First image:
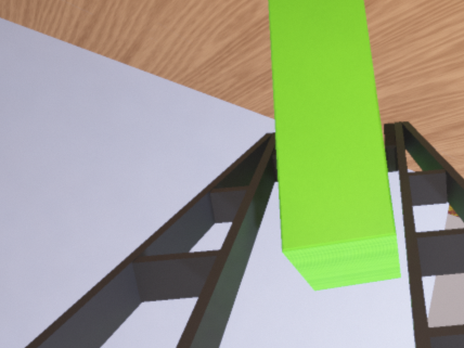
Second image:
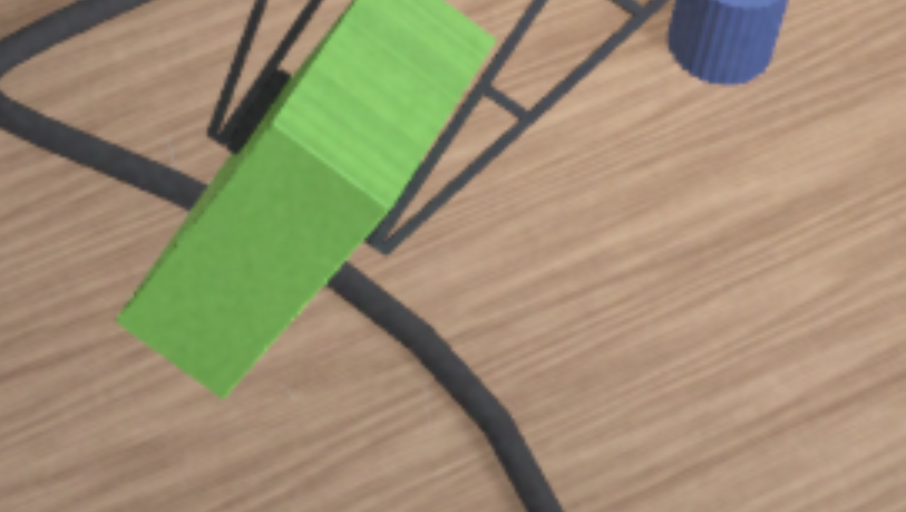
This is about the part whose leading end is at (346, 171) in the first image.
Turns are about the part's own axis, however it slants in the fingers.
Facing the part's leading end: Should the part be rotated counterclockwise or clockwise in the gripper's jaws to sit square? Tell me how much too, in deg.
counterclockwise, 3°
